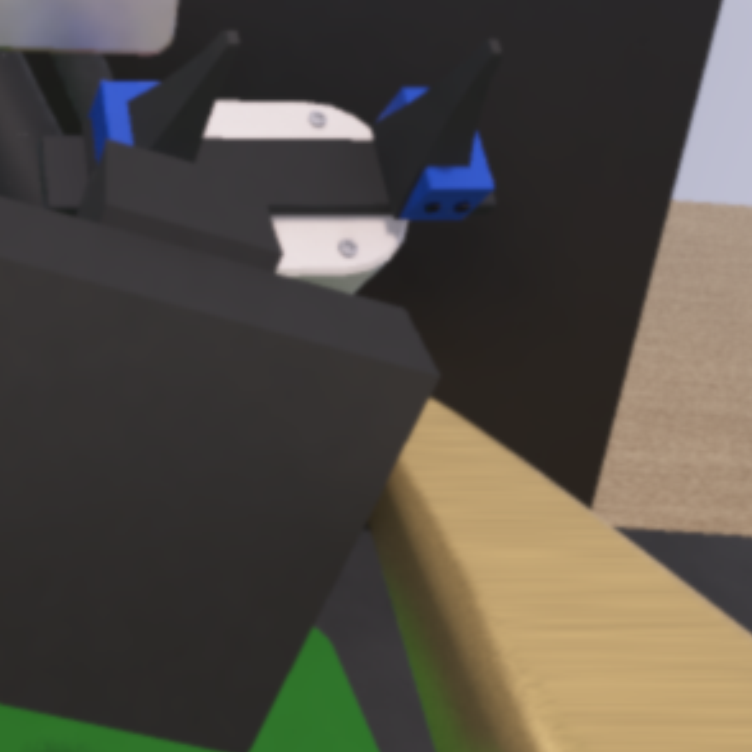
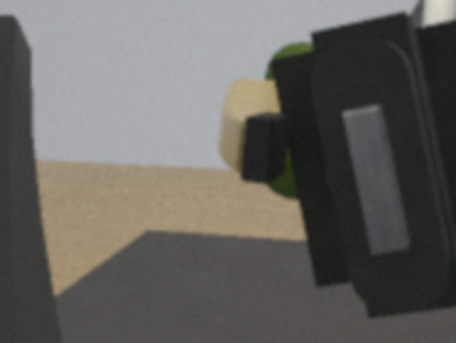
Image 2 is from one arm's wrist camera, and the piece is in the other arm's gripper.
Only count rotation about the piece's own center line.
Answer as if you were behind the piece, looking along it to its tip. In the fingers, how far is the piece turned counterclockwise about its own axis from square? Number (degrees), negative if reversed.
-17
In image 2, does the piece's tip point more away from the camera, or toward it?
toward
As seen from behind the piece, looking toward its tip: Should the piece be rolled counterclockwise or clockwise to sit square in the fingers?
counterclockwise
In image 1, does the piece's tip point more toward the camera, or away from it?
away
